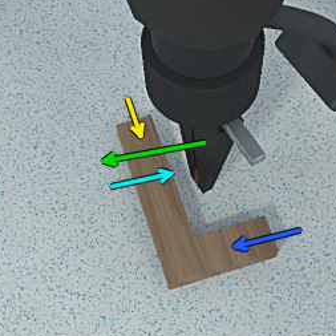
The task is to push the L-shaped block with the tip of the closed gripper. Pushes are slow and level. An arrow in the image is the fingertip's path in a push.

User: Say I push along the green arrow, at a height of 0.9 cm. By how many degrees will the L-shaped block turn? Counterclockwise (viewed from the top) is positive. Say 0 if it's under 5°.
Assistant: 30
